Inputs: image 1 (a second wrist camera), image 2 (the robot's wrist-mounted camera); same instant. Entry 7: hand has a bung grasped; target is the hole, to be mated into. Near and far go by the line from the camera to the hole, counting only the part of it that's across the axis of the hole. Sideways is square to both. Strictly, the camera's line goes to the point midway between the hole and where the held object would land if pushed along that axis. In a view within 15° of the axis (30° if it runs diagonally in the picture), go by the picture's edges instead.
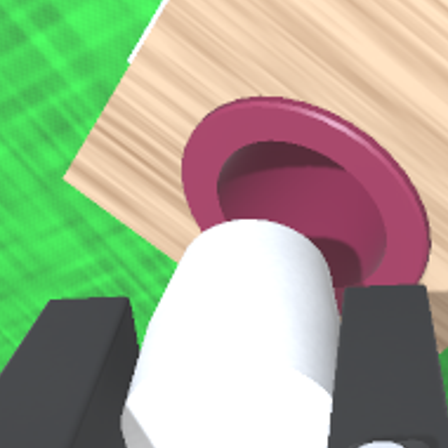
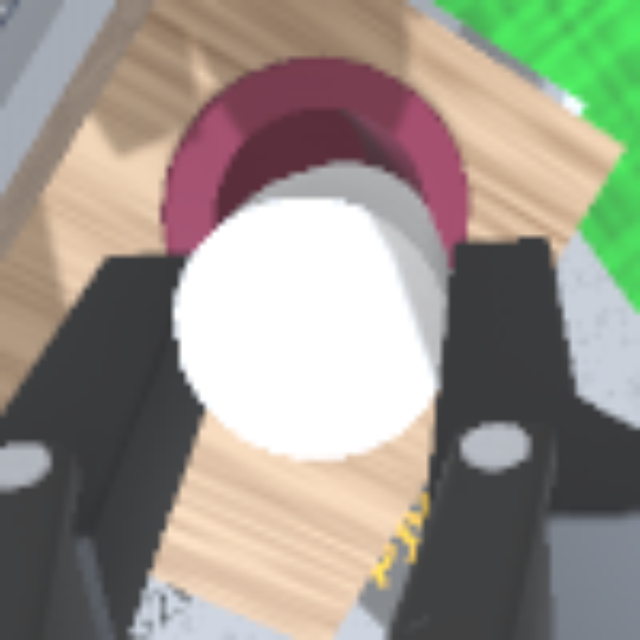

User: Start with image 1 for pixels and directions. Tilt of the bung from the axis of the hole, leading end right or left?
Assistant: left
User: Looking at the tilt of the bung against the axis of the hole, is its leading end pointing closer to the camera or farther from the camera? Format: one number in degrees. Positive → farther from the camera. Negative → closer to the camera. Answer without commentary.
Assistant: 14
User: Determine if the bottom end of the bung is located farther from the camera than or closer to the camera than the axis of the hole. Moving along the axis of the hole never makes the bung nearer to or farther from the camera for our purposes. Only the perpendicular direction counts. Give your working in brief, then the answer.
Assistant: Image 1: leading end at x=255, y=279, hole at x=300, y=217
Image 2: leading end at x=350, y=249, hole at x=322, y=214
Let g be the gap along the axis, d the offset away from image 1's camera, and s the offset to the right in image 1
s ≈ -0.4 mm
In image 1 it looks 8.7 mm out along the axis: 0.74 g + 0.67 d = 8.7
In image 2 it looks 1.0 mm across the axis (down is positive): -0.98 d + 0.22 s = 1.0
Solving: g = 12.8 mm, d = -1.1 mm
Final answer: closer
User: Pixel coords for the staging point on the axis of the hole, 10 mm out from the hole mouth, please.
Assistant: x=265, y=271
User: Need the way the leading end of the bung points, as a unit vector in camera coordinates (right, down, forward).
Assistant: [-0.02, -0.68, 0.73]
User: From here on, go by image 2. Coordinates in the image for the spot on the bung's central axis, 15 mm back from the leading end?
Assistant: x=328, y=296
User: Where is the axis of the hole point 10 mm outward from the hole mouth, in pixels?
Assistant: x=345, y=232
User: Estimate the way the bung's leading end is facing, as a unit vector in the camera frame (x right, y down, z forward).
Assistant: [-0.01, -0.31, 0.95]
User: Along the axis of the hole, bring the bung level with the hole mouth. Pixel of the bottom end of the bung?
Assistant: x=321, y=225
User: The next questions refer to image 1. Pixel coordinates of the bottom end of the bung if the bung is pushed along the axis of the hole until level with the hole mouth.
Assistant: x=301, y=210
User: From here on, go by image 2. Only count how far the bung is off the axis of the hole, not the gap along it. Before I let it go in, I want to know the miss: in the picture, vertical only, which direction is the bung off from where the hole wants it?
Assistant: Down
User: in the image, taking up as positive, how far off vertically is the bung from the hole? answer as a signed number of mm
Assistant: -1.1 mm
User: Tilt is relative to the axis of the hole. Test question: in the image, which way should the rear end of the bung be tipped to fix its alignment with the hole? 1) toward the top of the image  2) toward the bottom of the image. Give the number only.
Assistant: 1
